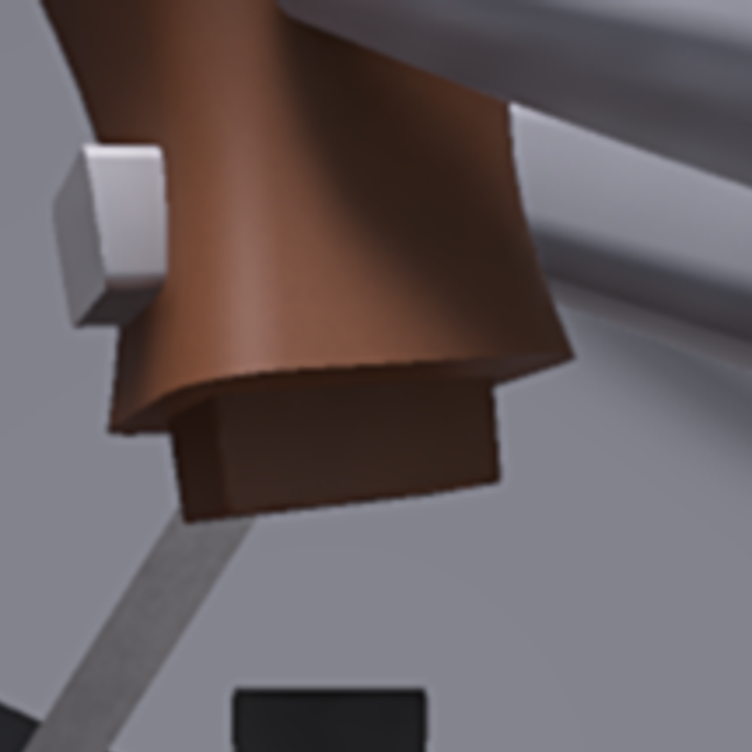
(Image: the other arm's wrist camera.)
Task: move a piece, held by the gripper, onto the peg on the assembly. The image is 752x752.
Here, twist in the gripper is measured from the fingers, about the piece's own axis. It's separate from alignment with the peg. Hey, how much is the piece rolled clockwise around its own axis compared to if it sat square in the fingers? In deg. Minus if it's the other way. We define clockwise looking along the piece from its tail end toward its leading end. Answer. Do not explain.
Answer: -15
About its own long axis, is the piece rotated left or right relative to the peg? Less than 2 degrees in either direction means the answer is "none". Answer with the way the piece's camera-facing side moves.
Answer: Right
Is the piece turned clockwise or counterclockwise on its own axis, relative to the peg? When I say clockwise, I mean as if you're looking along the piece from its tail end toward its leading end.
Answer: Counterclockwise
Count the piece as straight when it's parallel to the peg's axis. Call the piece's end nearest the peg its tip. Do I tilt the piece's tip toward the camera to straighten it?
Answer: No.
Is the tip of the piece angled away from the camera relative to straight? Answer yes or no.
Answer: no
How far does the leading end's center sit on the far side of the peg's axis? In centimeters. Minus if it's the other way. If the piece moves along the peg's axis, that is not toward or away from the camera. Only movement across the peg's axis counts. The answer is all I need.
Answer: -0.16
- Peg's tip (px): [329, 692]
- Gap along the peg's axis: 1.65 cm
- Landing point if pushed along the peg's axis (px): [340, 696]
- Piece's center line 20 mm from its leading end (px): [311, 247]
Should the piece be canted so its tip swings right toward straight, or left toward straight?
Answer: Left
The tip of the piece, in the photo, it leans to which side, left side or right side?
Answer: right
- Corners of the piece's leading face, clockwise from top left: [179, 525], [228, 514], [507, 483], [430, 496]
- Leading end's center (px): [341, 504]
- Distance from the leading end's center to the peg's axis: 0.19 cm
